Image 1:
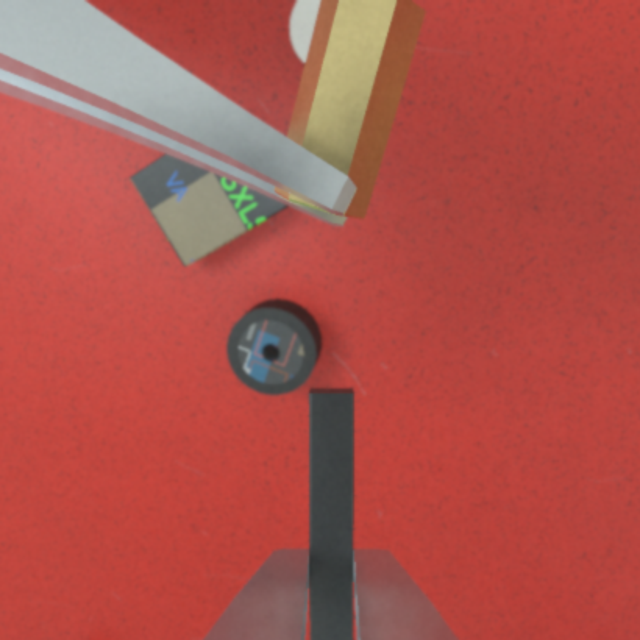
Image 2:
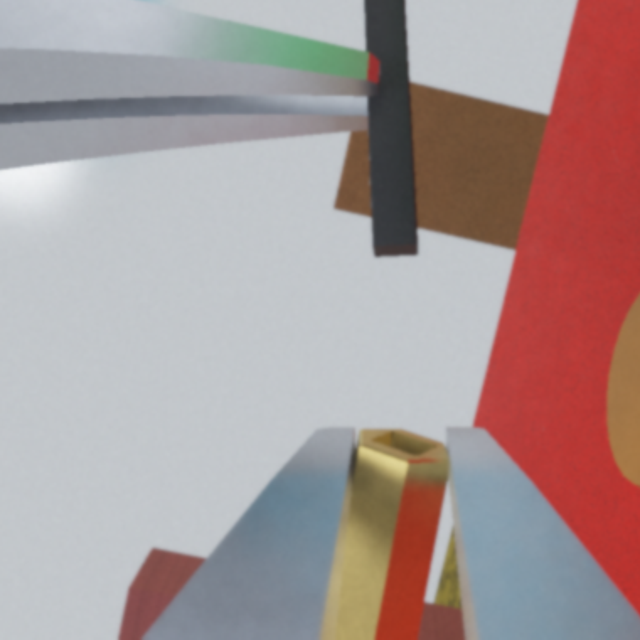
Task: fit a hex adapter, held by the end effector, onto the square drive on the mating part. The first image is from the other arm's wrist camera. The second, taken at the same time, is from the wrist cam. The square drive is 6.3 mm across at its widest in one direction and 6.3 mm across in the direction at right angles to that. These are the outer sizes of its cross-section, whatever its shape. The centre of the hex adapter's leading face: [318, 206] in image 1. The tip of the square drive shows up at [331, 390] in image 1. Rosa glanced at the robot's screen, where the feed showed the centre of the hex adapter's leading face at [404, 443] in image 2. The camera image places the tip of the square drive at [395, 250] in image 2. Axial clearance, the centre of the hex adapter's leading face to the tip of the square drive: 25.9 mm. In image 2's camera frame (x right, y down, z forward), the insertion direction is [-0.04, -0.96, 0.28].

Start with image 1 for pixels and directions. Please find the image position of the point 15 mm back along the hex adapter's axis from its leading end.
[349, 93]
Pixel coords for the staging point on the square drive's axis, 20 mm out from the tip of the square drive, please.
[331, 248]
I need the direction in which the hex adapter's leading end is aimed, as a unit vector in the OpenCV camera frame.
[-0.27, 0.91, 0.32]
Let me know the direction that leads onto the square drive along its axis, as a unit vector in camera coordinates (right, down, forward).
[0.00, 1.00, 0.09]
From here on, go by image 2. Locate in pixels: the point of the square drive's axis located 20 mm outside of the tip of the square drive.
[402, 396]
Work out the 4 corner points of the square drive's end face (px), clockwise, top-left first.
[372, 246], [418, 243], [418, 255], [374, 257]
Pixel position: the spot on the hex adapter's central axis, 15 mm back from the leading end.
[382, 557]
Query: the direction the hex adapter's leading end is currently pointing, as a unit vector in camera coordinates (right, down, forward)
[0.19, -0.98, -0.01]
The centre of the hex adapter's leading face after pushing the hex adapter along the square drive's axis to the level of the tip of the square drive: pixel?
[395, 247]
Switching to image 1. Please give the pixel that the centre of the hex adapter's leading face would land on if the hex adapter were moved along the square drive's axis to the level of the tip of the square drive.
[319, 390]
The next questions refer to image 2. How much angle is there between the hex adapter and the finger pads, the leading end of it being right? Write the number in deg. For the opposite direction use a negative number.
11
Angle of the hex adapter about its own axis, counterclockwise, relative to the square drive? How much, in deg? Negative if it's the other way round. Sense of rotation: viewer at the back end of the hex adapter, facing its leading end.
24
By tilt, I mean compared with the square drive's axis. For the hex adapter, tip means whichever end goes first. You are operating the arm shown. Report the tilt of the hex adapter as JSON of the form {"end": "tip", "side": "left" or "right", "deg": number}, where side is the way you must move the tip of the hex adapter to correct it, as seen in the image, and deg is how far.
{"end": "tip", "side": "left", "deg": 13}
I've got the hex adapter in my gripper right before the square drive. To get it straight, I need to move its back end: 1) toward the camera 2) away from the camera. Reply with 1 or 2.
1
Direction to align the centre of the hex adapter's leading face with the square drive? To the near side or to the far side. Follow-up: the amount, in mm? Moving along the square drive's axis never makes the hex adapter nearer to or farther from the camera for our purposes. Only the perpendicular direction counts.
1.8 mm to the far side
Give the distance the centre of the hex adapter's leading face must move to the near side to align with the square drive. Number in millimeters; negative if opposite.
-1.8
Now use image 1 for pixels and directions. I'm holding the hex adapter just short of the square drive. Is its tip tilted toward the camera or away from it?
Away from the camera.
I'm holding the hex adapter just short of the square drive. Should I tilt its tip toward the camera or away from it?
Toward the camera.
